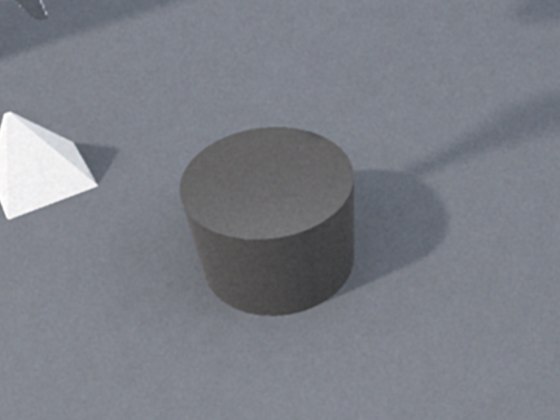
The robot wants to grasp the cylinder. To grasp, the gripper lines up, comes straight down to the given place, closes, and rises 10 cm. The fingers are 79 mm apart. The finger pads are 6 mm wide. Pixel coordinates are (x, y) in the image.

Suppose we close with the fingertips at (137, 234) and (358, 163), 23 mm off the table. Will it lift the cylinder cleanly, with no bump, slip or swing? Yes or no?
Yes
